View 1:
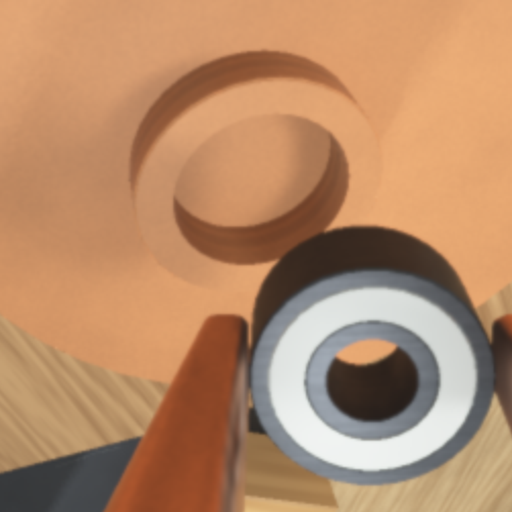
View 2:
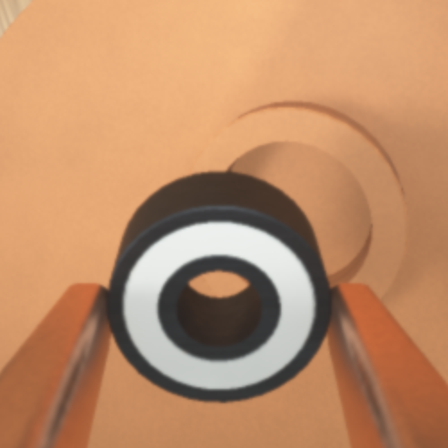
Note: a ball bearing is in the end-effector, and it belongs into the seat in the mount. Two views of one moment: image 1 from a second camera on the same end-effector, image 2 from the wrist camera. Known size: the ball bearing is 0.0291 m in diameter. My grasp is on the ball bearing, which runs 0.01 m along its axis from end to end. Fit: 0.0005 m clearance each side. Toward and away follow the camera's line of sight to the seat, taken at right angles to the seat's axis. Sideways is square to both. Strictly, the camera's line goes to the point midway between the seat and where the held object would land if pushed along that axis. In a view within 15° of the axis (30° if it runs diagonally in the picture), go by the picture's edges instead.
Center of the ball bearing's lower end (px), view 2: (219, 263)
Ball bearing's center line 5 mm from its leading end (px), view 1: (366, 352)
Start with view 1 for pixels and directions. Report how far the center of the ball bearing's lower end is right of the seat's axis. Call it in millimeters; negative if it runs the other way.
5
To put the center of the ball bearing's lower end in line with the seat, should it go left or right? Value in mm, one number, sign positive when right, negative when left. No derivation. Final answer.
-5
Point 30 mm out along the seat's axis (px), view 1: (321, 341)
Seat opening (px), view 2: (289, 221)
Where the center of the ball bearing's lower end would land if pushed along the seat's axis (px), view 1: (301, 196)
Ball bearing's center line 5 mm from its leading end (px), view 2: (219, 285)
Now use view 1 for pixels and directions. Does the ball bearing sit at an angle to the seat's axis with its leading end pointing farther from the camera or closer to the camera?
Farther
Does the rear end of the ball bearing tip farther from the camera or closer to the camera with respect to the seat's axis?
Closer
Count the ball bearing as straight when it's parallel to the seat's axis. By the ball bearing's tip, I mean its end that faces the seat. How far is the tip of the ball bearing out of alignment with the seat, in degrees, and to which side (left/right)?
10 degrees, right
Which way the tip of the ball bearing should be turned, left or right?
It should be turned to the left.
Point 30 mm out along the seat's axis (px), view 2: (259, 290)
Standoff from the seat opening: 27 mm
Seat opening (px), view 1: (263, 192)
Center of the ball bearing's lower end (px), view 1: (361, 326)
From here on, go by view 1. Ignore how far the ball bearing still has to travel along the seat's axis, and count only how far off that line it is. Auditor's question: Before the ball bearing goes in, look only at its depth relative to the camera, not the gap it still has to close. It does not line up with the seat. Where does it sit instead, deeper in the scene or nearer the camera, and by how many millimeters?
Deeper in the scene, 4 mm
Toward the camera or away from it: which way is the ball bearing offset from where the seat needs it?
Away
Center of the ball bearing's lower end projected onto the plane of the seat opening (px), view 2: (255, 207)
